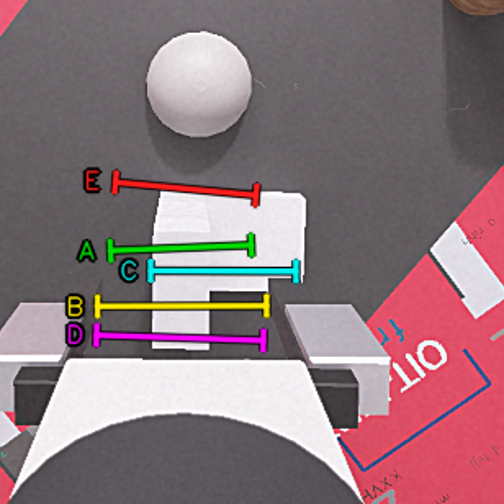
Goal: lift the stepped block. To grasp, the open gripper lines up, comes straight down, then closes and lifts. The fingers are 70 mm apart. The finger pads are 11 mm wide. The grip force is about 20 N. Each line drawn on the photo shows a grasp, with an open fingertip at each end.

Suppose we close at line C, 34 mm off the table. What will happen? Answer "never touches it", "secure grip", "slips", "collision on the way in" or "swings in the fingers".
secure grip
